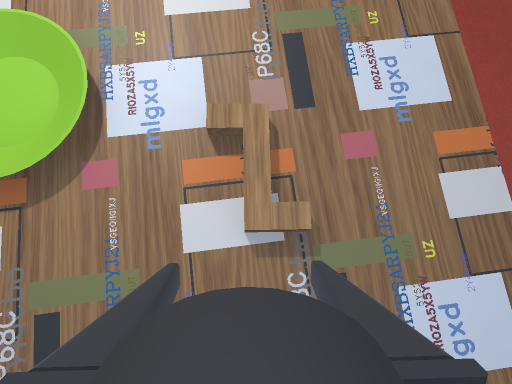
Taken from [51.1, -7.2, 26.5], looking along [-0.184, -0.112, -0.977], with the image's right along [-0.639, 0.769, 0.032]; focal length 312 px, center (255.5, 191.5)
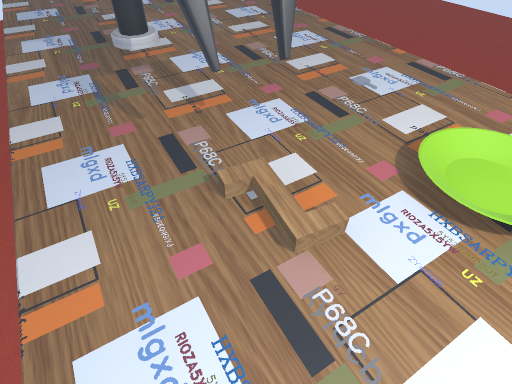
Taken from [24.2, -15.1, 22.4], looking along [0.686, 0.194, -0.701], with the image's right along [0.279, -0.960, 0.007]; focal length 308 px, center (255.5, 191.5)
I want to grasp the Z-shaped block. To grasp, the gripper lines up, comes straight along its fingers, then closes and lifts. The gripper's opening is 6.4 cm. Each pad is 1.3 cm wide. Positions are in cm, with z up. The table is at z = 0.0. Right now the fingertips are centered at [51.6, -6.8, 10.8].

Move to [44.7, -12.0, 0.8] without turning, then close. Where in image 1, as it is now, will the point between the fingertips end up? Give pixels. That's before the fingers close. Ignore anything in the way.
[251, 164]

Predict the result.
It's held firmly, and lifts cleanly.

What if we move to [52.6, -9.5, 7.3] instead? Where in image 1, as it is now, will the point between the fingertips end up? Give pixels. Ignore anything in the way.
[200, 253]

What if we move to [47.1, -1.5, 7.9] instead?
[364, 270]
